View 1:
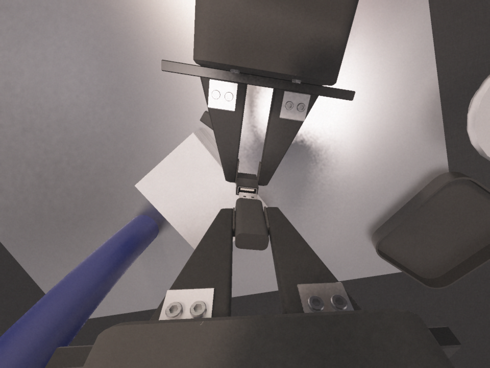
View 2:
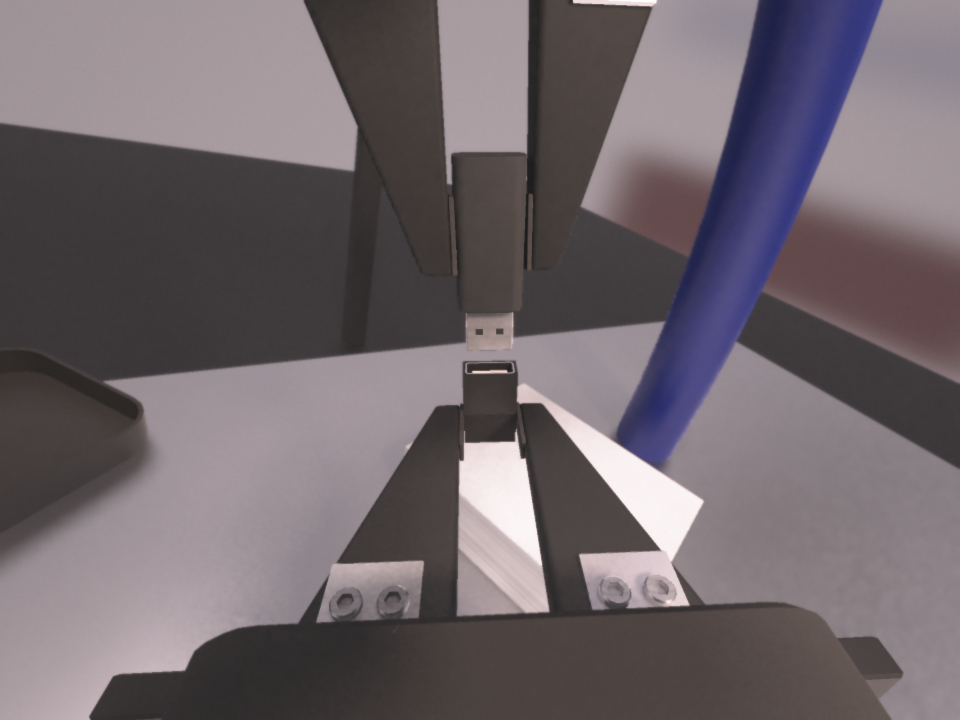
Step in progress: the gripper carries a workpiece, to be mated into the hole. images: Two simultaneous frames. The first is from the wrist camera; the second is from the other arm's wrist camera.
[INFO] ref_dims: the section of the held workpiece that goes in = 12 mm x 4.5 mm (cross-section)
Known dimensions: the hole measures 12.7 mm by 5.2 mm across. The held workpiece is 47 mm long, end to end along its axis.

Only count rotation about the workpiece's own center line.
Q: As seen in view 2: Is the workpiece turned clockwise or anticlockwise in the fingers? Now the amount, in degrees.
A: clockwise, 9 deg
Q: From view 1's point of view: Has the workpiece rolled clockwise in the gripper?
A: yes
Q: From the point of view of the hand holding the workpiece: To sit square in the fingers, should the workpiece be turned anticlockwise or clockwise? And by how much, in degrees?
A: anticlockwise, 9 deg
